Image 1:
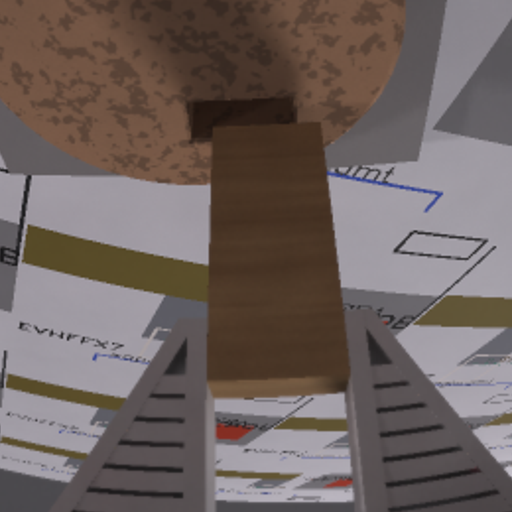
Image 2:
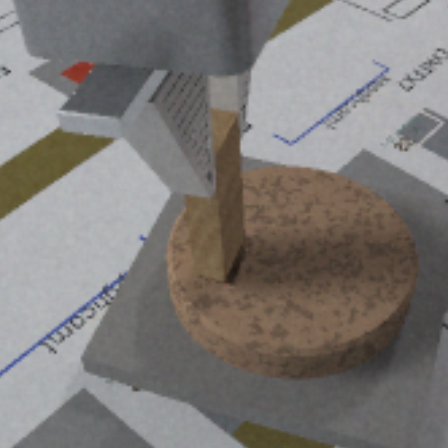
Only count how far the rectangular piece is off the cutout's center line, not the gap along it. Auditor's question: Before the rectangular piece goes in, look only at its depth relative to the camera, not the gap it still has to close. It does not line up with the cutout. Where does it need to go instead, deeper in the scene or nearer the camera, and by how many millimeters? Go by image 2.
Deeper in the scene, 5.4 mm
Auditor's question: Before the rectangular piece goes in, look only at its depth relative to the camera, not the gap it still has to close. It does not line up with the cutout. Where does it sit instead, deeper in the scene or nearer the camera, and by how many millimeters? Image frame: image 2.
Nearer the camera, 5.4 mm
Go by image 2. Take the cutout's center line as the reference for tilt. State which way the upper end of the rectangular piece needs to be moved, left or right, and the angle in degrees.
Right, 2.5 degrees
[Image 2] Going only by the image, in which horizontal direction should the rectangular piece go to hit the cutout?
Rightward
